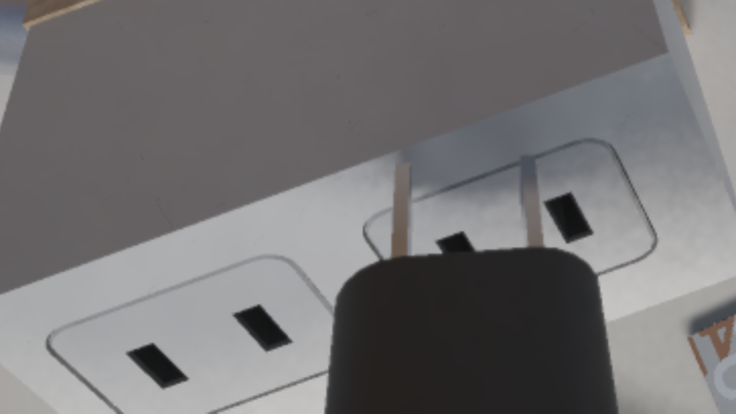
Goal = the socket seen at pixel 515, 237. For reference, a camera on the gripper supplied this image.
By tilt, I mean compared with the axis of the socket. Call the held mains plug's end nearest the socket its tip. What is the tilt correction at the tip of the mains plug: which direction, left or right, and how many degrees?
Left, 3°

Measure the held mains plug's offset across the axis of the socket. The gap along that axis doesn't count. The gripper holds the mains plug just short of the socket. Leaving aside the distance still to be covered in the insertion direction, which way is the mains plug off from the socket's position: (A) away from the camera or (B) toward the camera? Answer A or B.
B

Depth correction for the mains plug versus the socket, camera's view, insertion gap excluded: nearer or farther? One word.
farther

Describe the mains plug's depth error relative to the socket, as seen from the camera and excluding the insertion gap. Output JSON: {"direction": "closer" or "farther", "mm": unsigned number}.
{"direction": "closer", "mm": 13.0}

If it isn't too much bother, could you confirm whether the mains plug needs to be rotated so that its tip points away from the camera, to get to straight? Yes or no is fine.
No

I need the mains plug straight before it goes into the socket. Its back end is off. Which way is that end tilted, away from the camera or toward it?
Toward the camera.

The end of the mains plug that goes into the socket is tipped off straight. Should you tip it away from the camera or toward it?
toward

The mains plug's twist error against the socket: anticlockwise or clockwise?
The twist error is clockwise.

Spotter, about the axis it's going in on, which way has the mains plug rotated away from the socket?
Clockwise

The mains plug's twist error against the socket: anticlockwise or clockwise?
The twist error is clockwise.

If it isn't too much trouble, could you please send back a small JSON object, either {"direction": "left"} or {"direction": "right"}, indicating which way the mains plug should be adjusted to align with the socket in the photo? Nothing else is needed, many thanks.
{"direction": "right"}
